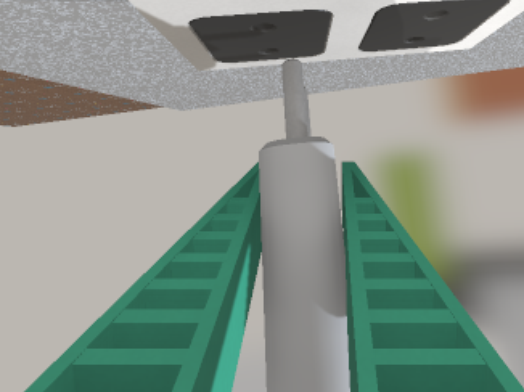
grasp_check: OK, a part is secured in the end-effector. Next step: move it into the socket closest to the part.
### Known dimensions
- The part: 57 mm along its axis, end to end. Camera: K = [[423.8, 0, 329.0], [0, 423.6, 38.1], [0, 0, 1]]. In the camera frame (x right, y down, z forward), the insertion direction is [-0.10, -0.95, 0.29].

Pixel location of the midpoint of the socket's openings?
(266, 40)
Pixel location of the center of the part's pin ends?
(295, 76)
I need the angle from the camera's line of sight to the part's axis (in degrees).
70.2
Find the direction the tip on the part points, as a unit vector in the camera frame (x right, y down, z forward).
[-0.10, -0.90, 0.41]
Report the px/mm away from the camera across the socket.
1.2
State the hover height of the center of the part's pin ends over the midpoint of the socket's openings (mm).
8.9
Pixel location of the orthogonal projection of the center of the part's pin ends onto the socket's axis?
(268, 77)
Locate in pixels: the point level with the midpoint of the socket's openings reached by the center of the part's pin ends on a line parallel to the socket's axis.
(292, 40)
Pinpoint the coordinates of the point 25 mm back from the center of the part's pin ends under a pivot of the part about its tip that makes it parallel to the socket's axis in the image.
(304, 186)
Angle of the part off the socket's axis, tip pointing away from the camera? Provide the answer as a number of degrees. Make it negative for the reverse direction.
7.6
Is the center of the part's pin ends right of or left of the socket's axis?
Right
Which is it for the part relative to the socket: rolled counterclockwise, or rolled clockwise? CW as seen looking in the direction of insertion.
Counterclockwise
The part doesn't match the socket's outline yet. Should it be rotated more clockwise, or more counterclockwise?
It should be rotated more clockwise.
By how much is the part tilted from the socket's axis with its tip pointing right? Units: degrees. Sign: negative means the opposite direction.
0.6
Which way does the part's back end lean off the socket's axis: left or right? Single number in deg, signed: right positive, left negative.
-0.6
